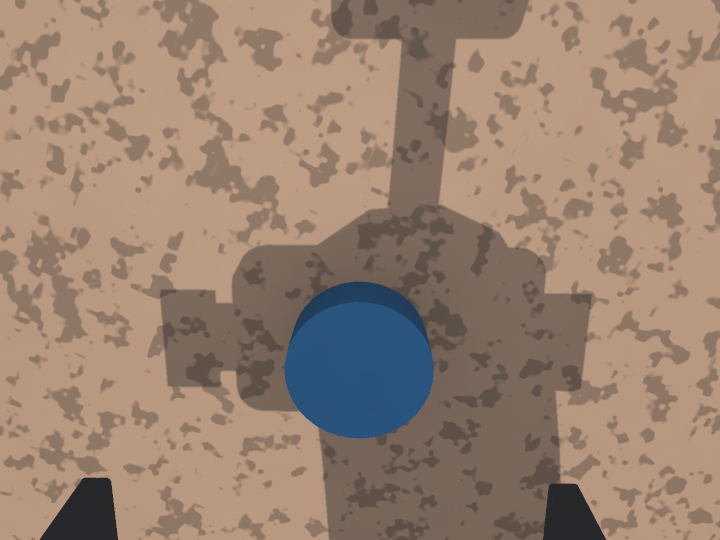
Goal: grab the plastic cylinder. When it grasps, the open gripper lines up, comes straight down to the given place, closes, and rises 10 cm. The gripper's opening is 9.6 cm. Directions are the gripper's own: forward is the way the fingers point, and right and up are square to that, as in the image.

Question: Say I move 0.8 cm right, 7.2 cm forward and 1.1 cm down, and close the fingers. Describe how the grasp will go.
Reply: It's held firmly, and lifts cleanly.

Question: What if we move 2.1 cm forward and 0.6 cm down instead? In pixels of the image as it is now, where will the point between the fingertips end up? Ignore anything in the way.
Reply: (334, 485)

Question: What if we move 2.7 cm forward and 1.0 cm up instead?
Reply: (335, 420)

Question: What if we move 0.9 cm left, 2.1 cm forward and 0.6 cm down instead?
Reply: (300, 485)
